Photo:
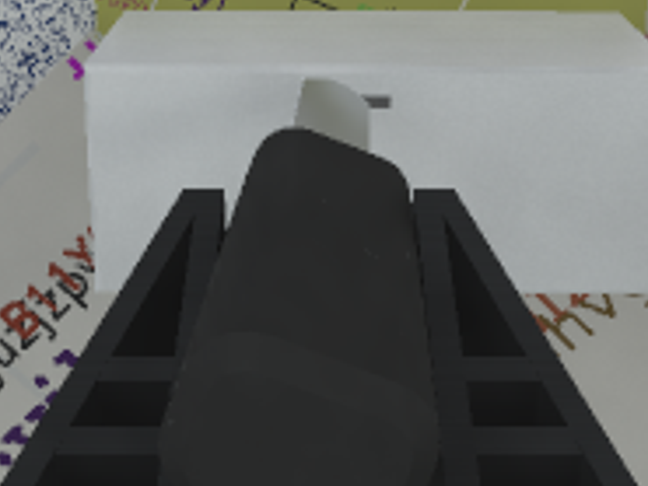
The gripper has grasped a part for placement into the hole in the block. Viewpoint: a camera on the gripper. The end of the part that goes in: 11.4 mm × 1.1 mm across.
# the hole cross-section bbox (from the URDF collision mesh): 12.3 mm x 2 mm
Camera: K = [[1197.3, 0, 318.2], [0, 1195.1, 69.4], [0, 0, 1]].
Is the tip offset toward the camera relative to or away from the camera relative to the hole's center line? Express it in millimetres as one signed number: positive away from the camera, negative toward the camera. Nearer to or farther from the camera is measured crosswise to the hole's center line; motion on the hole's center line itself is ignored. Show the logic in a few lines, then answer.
Tip at [336, 83], hole at [355, 102]
Gap along the axis ≈ 2.0 mm
Pushed straight in, it lands at [336, 80]
Its miss has a component of 23.0 px toward the camera
Scale that way ≈ 5.56 px/mm
Offset = 23.0 / 5.56 = 4.1 mm
So: -4.1

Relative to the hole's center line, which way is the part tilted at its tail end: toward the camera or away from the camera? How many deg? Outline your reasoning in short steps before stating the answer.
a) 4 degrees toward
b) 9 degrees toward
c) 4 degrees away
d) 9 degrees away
Tip at [336, 83]
50 mm back along its center line: [328, 164]
If it were straight, that would be at [339, 187]
The difference has a component of 22.5 px toward the camera
At about 7.24 px/mm, that's 22.5 / 7.24 = 3.1 mm
Its tail end leans asin(3.1 / 50) = 4° that way, so its tip points away from the camera
So: a

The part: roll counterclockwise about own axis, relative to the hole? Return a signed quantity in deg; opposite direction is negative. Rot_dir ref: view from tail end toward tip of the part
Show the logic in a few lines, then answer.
Across its tip, its midline runs from [326, 79] to [346, 87]
Matched to the hole, that would run from [326, 83] to [347, 83]
So it's rolled about 21° clockwise
So: -21

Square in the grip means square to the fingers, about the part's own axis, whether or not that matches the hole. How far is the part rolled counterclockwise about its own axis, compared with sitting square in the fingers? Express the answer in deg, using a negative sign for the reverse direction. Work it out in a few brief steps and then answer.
Across its tip, its midline runs from [326, 79] to [346, 87]
Square in the fingers, that would run from [326, 83] to [347, 83]
So it's rolled about 21° clockwise
So: -21

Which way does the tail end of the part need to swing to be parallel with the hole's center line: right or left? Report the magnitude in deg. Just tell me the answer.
Right, 1 degree

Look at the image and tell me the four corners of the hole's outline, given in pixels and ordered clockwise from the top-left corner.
[319, 96], [391, 96], [390, 107], [319, 107]

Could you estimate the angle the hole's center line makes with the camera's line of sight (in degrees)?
17 degrees

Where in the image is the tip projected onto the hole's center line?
[355, 105]

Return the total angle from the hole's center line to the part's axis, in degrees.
4 degrees
